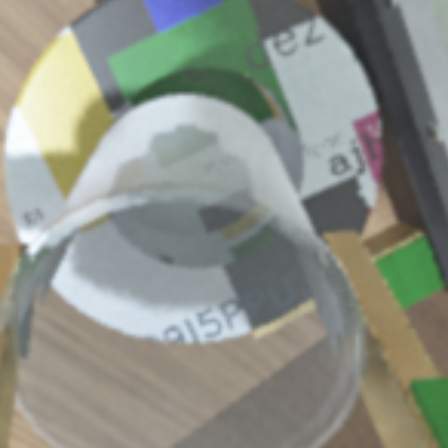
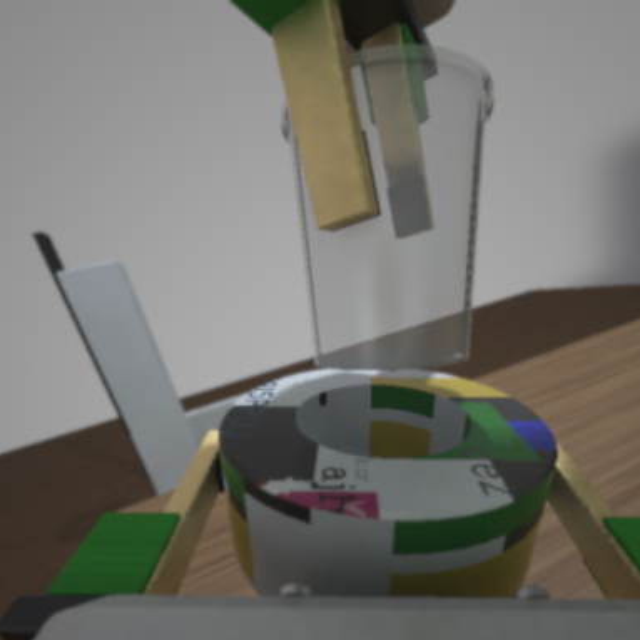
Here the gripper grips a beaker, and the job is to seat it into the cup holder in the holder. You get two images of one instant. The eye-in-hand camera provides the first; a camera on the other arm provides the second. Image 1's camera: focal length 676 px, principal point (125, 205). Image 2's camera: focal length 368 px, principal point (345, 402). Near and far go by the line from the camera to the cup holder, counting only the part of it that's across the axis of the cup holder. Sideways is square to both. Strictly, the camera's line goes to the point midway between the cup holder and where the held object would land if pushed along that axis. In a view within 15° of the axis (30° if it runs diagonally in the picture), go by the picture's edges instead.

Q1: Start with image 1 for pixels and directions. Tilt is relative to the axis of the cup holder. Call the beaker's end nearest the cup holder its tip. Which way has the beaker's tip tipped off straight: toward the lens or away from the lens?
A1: Toward the lens, by 3°.
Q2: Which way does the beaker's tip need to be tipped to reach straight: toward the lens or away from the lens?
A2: Away from the lens, by 3°.
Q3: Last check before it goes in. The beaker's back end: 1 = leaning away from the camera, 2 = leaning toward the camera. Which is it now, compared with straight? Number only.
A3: 1
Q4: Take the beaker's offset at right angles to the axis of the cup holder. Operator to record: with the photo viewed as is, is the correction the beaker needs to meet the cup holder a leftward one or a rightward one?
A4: Rightward
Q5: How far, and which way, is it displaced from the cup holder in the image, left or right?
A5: 5 mm left
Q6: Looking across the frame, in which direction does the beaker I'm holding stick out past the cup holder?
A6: To the left.
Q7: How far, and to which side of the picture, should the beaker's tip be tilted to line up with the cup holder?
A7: 10° to the left
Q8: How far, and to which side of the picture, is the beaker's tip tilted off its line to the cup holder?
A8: 10° to the right
